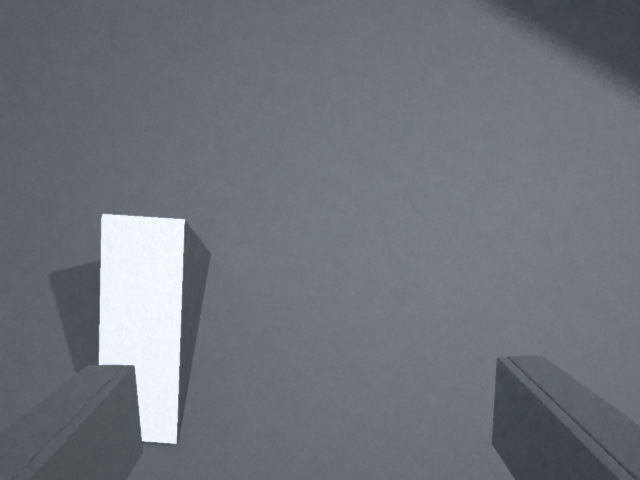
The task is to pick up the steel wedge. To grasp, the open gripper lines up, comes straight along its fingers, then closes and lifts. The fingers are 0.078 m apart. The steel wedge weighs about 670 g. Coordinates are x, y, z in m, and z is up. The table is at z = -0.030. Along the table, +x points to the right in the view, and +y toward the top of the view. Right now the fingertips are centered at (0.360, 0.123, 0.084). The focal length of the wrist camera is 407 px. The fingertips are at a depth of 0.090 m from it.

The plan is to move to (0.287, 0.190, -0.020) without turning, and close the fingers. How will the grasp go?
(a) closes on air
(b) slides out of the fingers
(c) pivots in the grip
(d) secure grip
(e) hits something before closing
d

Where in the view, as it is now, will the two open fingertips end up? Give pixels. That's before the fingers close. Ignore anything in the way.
(99, 259) and (251, 256)

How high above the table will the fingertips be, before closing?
0.010 m

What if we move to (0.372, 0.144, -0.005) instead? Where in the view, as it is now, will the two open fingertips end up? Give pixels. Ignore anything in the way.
(256, 348) and (432, 344)

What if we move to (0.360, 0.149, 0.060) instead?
(186, 307) and (448, 302)

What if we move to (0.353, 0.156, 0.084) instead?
(134, 263) and (447, 257)

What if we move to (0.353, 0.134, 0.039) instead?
(180, 366) and (414, 361)

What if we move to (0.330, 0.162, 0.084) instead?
(46, 239) and (353, 234)

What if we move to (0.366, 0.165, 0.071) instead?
(205, 246) and (477, 241)

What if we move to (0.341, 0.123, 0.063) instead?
(100, 406) and (392, 399)
